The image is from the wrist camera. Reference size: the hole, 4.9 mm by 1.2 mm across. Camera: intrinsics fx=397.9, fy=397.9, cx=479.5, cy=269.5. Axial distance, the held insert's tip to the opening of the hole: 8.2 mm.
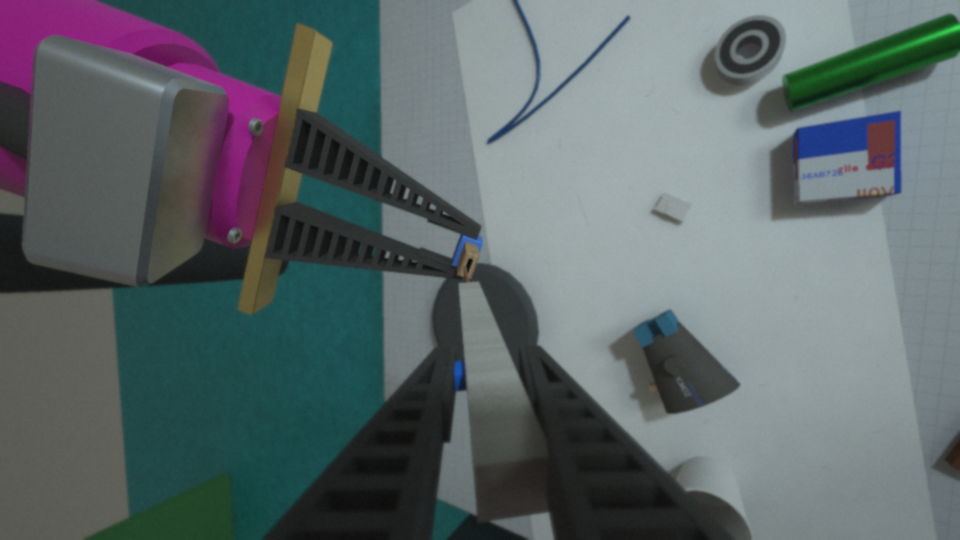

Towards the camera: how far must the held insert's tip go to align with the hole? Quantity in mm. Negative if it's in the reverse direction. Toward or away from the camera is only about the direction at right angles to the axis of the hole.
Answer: -0.5
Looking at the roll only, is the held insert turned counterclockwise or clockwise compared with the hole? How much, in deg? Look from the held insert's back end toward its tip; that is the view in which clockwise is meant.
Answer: counterclockwise, 23.1 degrees
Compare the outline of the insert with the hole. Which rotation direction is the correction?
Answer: Clockwise
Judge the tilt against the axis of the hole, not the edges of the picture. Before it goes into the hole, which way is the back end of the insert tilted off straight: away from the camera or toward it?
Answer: The back end is tilted 5.1° away from the camera.
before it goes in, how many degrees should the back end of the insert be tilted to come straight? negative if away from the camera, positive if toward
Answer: +5.1°
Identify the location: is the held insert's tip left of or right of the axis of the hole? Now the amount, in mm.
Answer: left, 1.1 mm
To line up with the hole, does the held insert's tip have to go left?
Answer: no
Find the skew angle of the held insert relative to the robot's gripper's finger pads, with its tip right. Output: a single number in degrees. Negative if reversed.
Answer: -7.1
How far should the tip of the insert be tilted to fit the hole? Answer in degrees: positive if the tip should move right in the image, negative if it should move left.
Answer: +3.9°
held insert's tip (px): (465, 273)
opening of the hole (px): (468, 266)
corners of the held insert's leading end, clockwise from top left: (463, 266), (465, 266), (466, 280), (464, 280)
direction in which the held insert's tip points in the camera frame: [-0.12, -0.39, 0.91]
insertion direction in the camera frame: [-0.05, -0.31, 0.95]
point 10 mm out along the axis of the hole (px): (469, 276)
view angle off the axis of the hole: 17.5 degrees
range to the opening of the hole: 12.4 cm
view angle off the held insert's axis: 23.9 degrees
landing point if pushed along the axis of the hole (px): (464, 264)
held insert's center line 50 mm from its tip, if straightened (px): (469, 365)
